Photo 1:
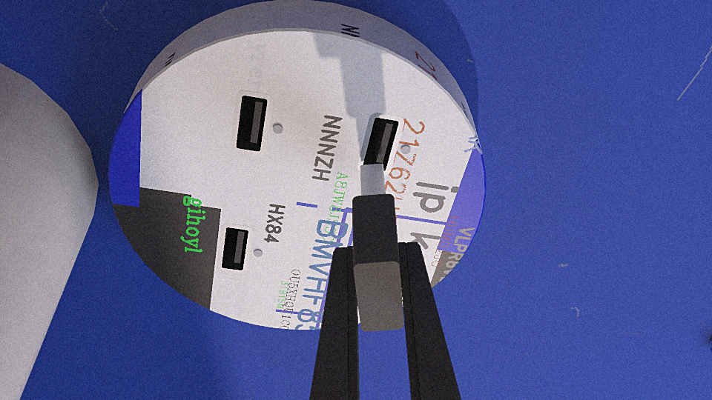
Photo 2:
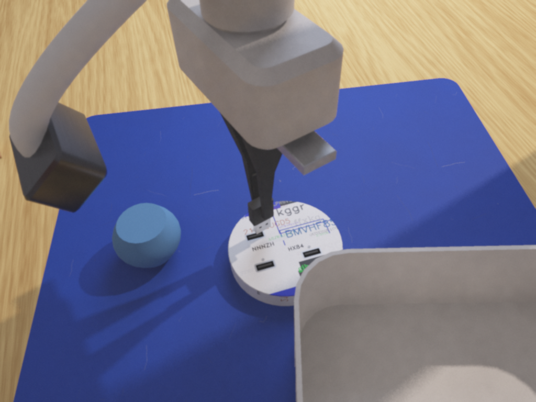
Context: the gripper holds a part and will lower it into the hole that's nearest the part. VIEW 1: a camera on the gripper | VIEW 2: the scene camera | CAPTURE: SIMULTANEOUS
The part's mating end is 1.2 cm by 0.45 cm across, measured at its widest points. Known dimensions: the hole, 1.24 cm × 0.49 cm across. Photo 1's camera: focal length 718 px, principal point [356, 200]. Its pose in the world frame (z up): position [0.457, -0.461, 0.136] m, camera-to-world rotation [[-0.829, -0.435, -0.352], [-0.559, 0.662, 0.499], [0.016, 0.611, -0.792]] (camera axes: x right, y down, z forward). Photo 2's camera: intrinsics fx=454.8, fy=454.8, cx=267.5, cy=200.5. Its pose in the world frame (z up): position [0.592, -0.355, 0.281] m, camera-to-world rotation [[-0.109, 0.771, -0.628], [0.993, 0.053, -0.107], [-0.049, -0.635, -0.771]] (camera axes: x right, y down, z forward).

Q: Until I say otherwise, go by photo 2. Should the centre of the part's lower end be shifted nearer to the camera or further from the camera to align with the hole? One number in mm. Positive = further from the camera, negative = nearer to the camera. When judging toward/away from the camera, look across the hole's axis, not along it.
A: -0.6
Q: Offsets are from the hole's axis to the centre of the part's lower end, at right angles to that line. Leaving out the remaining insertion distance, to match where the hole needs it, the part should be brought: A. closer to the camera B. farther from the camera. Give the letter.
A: A
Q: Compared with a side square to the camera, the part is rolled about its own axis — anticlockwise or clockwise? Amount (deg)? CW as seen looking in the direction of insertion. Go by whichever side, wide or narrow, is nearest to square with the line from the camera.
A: anticlockwise, 29°
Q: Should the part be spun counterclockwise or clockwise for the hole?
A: Clockwise
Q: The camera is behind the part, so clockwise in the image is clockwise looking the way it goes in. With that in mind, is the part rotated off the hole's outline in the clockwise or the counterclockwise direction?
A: It's rotated off in the counterclockwise direction.
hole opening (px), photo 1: [380, 145]
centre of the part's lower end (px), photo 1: [373, 187]
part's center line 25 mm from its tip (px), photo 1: [378, 276]
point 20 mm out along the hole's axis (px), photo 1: [385, 205]
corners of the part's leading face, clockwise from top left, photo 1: [360, 164], [383, 162], [386, 210], [364, 211]
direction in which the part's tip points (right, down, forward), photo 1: [-0.01, -0.63, 0.78]
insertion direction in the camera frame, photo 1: [-0.02, -0.61, 0.79]
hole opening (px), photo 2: [255, 235]
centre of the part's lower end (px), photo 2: [262, 228]
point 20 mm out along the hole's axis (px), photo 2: [253, 219]
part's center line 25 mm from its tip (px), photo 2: [260, 206]
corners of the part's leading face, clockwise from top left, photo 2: [253, 230], [267, 222], [271, 226], [256, 234]
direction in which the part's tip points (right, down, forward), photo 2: [0.03, 0.64, 0.77]
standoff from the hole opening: 7.3 mm
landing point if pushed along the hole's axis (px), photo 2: [262, 234]
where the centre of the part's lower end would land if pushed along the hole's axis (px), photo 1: [372, 167]
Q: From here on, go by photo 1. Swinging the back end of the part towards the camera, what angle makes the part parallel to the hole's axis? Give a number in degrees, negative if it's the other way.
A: +1
